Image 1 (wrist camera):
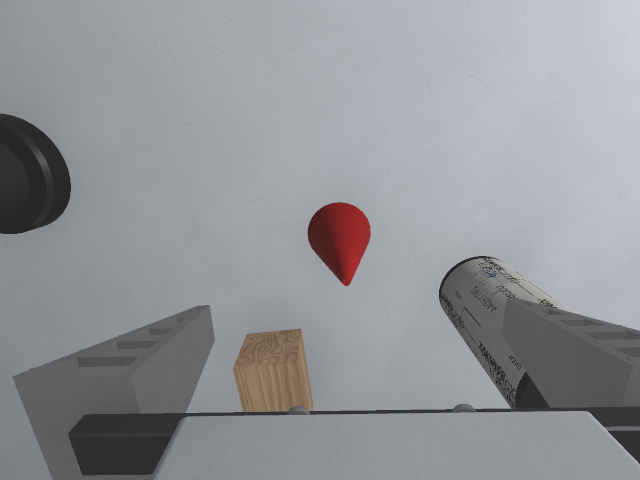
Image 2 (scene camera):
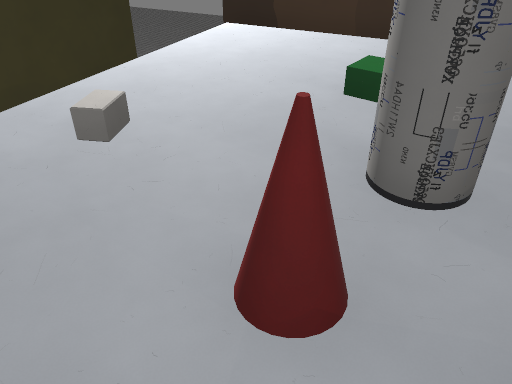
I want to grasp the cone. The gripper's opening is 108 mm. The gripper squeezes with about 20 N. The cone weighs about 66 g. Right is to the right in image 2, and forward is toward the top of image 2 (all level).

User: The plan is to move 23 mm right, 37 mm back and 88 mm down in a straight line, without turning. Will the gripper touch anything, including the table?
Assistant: No
